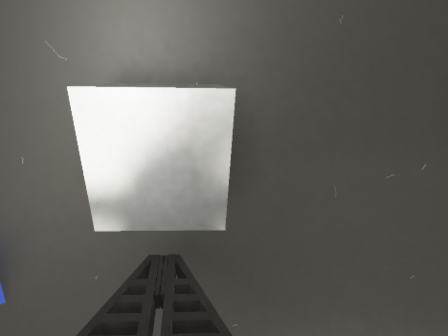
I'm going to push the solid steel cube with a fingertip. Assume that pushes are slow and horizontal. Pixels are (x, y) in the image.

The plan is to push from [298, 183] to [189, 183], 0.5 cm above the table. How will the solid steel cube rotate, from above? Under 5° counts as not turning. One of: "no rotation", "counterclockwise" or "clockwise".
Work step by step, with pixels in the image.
In the image, it goes mostly left.
The center of mass is at [162, 149]. Projected to the push's height, it's at [165, 139].
The push's line passes below the center of mass.
Pushing left, below the center of mass, turns it clockwise.
Answer: clockwise
